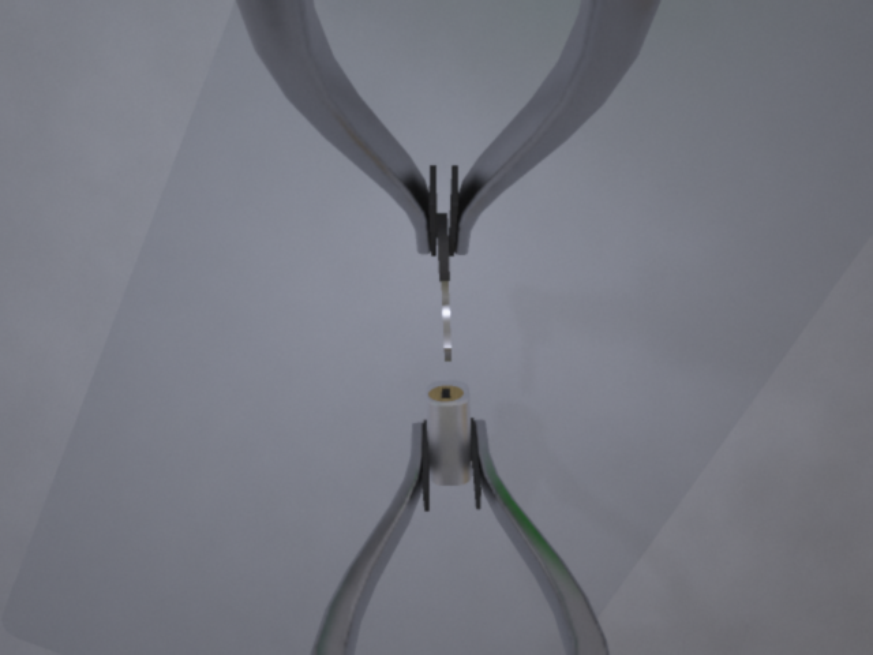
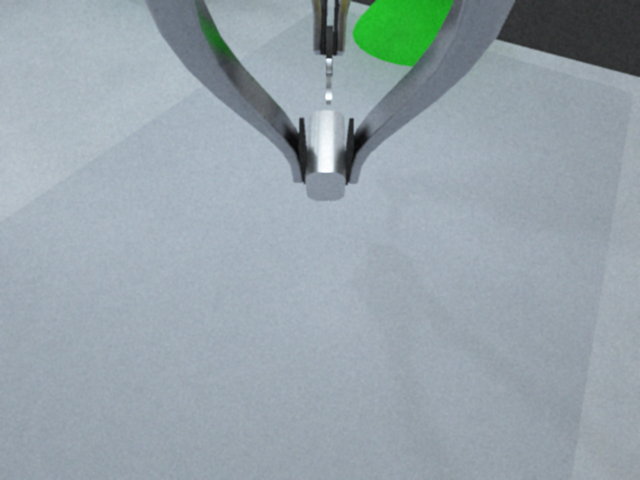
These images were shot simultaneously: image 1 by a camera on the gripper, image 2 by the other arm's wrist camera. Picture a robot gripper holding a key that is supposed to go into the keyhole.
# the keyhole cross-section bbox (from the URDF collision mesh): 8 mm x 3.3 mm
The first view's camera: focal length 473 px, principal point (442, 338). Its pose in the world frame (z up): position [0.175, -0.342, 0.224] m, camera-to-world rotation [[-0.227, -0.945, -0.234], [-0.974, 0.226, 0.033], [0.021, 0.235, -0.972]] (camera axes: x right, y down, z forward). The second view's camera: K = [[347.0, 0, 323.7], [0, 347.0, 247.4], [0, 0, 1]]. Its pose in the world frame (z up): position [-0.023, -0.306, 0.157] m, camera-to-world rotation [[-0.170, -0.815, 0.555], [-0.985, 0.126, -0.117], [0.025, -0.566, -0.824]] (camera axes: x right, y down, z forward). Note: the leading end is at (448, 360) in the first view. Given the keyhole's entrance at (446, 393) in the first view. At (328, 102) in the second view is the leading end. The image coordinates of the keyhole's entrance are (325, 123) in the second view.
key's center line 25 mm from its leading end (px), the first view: (445, 293)
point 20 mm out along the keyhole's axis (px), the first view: (443, 343)
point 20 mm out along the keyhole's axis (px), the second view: (326, 93)
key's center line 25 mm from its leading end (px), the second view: (329, 70)
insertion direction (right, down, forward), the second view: [-0.02, 0.89, -0.46]
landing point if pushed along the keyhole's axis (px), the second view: (328, 122)
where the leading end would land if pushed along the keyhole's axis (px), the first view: (449, 393)
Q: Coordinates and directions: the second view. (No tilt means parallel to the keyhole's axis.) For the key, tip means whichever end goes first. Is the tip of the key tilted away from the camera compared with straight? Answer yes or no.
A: no
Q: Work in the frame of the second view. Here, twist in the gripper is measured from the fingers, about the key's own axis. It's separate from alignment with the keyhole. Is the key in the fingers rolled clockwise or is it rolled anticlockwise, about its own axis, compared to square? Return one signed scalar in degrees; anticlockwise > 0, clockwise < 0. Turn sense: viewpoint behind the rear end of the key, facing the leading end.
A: 0
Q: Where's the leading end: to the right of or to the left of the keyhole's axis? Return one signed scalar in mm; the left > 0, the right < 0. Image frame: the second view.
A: -1.3
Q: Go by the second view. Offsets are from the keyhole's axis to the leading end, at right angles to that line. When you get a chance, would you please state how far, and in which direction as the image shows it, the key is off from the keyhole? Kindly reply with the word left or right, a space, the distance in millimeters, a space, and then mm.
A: right 1.3 mm
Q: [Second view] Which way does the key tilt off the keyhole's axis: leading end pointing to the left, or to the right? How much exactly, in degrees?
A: 0°
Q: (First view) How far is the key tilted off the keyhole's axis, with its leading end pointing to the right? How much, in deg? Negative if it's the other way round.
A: 0
